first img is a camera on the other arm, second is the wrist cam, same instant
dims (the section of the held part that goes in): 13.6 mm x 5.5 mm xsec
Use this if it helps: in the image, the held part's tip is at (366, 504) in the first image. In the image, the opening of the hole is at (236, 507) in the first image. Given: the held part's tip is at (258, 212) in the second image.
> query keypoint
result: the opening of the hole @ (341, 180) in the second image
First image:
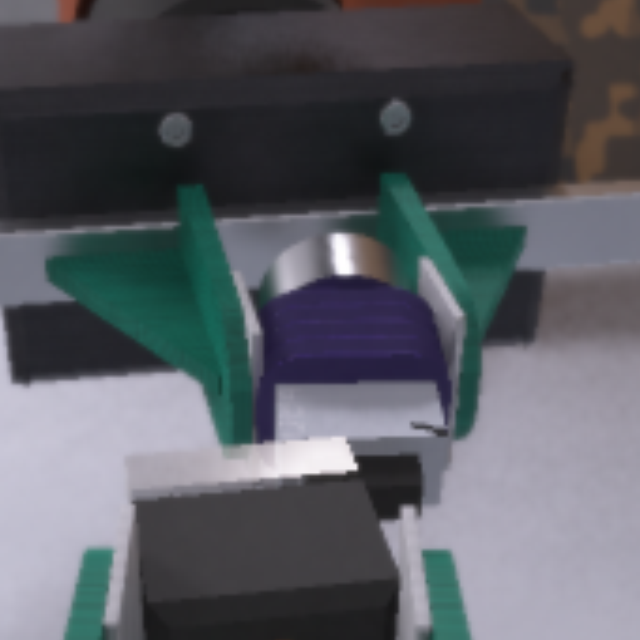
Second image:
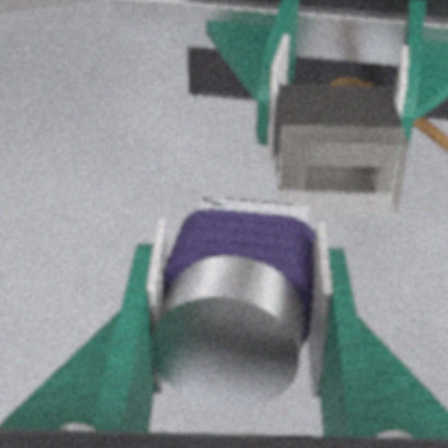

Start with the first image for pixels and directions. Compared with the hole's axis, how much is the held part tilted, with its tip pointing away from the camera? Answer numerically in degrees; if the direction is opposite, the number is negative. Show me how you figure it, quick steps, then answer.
Tip at (366, 504)
30 mm back along its center line: (345, 363)
If it were straight, that would be at (318, 382)
The difference has a component of 10.7 px towards the camera
At about 6.42 px/mm, that's 10.7 / 6.42 = 1.7 mm
Its rear end leans asin(1.7 / 30) = 3° that way, so its tip points away from the camera
Final answer: 3
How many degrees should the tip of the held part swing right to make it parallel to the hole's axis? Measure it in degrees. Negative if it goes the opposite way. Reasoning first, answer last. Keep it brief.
Tip at (366, 504)
30 mm back along its center line: (345, 363)
If it were straight, that would be at (318, 382)
The difference has a component of 30.7 px right
At about 7.4 px/mm, that's 30.7 / 7.4 = 4.1 mm
Its rear end leans asin(4.1 / 30) = 8° that way, so its tip points left
Final answer: 8
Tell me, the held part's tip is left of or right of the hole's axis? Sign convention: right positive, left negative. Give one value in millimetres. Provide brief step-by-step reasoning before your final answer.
Tip at (366, 504), hole at (236, 507)
Gap along the axis ≈ 5.2 mm
Pushed straight in, it lands at (376, 529)
Its miss has a component of 126.1 px right
Scale that way ≈ 8.71 px/mm
Offset = 126.1 / 8.71 = 14.5 mm
Final answer: 14.5
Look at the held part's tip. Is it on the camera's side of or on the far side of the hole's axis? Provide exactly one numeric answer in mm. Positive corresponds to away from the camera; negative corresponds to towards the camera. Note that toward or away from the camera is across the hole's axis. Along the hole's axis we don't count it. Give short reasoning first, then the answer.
The first image: tip at (366, 504), hole at (236, 507)
The second image: tip at (258, 212), hole at (341, 180)
Let g be the gap along the axis, d the offset away from the first image's camera, and s the offset to the right in the first image
s ≈ 14.5 mm
In the first image it looks -3.5 mm out along the axis: 0.57 g - 0.82 d + 0.07 s = -3.5
In the second image it looks 3.3 mm out along the axis: 0.53 g + 0.74 d - 0.42 s = 3.3
Solving: g = 5.1 mm, d = 9.0 mm
Final answer: 9.0
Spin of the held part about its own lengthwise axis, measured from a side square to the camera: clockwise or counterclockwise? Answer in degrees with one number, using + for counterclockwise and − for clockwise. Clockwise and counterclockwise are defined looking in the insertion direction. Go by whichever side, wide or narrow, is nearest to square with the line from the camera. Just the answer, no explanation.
10
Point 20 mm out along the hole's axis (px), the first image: (212, 418)
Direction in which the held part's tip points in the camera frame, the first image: [0.04, 0.71, -0.71]
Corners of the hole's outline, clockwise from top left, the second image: (306, 165), (379, 167), (375, 195), (303, 193)
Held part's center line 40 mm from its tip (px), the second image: (229, 332)
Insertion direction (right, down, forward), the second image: [0.01, -0.64, 0.77]
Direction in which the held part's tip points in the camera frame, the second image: [0.12, -0.56, 0.82]
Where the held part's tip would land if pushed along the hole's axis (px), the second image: (258, 198)
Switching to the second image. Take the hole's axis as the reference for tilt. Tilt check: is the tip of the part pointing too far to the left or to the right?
right
